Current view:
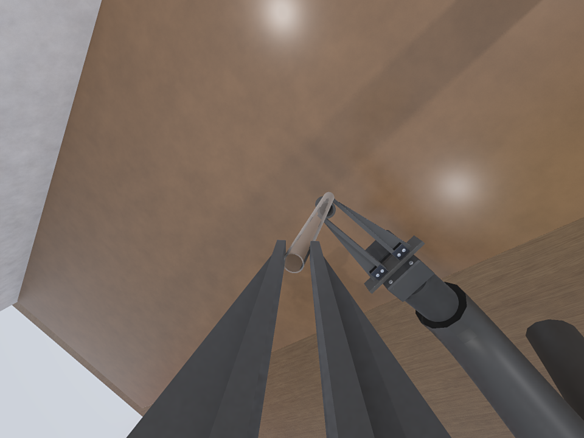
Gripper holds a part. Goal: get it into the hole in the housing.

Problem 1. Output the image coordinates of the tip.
[328, 197]
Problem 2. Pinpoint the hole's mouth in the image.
[326, 209]
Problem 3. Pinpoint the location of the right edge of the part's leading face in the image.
[334, 197]
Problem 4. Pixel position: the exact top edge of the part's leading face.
[329, 192]
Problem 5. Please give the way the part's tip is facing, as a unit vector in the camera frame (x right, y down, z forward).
[0.26, -0.30, 0.92]
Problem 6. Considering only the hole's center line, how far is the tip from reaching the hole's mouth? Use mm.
Unclear when looking along the axis: roughly 0 to 27 mm. A side view would help.
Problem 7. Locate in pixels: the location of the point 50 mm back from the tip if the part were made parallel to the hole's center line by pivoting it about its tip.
[336, 205]
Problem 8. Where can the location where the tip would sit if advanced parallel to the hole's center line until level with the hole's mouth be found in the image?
[328, 196]
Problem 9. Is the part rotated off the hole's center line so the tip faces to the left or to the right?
Right
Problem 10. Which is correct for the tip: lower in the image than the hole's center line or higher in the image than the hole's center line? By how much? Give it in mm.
Higher, 13.8 mm
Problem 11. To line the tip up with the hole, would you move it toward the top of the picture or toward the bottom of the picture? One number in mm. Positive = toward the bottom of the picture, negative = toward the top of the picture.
13.8
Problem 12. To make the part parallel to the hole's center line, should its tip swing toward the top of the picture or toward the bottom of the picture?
Down
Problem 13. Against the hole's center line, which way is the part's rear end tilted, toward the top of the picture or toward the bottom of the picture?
Down
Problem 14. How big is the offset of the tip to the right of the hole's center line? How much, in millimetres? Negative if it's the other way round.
1.2
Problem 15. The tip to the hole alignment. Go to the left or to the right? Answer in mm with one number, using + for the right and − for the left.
-1.2
